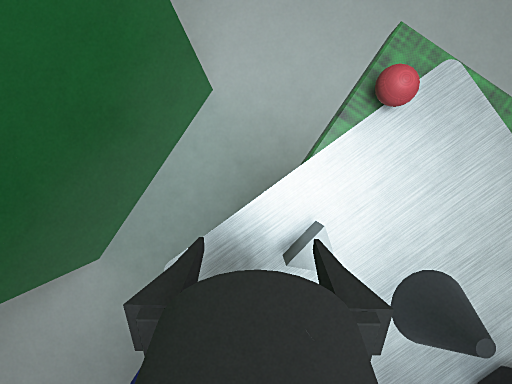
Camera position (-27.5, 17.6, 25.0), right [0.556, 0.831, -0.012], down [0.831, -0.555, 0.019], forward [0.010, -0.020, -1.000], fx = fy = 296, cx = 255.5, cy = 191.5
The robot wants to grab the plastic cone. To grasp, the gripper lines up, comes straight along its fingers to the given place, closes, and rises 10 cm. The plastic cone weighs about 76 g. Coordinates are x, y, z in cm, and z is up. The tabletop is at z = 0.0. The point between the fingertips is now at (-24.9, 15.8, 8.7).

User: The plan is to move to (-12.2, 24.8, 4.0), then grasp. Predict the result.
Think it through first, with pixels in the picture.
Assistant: Open fingertips: (421, 308) and (507, 310)
Their height above the table: 4.0 cm
Way in: clear.
The fingers overlap it by 2.8 cm from their tips.
They meet a corner or a slope.
That's too steep for friction to hold.
Answer: It slips out of the fingers as they lift.

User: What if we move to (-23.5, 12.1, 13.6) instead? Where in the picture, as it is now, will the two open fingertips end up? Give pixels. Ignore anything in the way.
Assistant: (123, 349) and (277, 352)

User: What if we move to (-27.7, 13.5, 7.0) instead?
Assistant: (152, 220) and (250, 221)

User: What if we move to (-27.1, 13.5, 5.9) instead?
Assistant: (165, 226) and (257, 227)

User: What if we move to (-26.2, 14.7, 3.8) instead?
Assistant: (194, 222) and (278, 224)
